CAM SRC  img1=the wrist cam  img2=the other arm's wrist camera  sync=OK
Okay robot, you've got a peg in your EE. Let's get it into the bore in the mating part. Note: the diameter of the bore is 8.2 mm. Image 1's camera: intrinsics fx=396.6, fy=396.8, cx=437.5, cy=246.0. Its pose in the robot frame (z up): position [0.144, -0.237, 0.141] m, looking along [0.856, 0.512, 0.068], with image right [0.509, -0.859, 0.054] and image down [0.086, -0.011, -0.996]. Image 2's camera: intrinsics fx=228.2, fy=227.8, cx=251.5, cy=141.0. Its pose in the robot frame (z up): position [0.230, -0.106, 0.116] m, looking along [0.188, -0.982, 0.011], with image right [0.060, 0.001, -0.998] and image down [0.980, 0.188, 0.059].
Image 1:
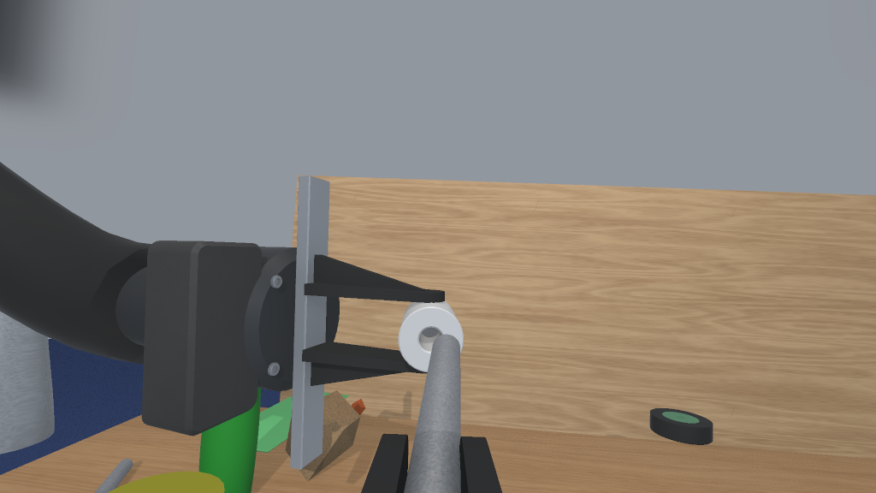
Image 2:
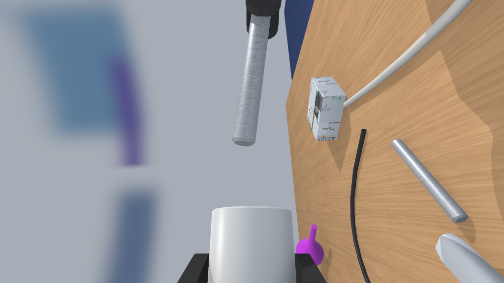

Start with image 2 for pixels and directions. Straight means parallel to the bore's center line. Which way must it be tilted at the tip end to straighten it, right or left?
right
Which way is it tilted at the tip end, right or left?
left
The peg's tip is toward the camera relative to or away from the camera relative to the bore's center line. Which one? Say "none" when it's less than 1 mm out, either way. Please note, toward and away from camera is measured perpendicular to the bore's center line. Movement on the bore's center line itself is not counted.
away
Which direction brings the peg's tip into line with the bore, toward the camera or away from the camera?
toward
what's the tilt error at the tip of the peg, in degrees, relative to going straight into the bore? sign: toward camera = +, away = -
-5°
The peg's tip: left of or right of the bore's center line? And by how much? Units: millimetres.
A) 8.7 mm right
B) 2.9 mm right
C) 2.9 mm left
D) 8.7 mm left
C
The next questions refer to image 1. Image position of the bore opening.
(431, 339)
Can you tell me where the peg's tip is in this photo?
(446, 346)
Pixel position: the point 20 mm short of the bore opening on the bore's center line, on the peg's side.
(432, 354)
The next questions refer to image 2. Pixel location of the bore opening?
(251, 210)
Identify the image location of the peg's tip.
(243, 143)
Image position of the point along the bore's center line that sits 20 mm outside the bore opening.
(251, 145)
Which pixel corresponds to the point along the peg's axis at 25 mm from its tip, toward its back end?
(252, 79)
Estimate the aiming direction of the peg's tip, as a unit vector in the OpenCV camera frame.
[-0.12, 0.95, -0.29]
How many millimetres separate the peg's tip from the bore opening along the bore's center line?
22.1 mm
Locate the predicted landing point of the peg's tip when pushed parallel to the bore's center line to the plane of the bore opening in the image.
(242, 211)
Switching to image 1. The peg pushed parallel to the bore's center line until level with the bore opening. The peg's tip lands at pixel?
(442, 331)
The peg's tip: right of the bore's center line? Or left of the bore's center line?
right
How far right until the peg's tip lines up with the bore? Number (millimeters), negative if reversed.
-3.9
